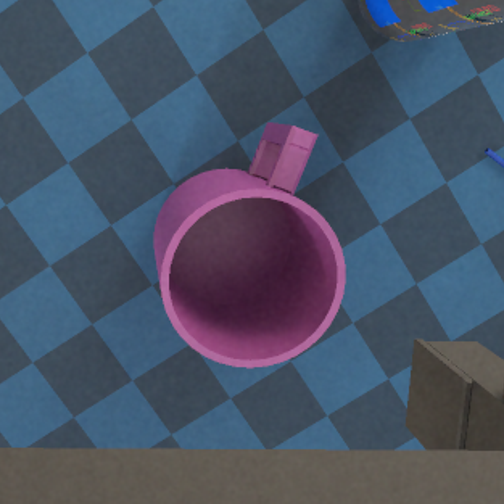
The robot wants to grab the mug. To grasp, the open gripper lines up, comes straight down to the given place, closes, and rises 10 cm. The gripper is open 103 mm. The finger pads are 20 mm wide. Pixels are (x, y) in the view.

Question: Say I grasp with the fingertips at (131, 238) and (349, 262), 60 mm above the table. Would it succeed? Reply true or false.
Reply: true
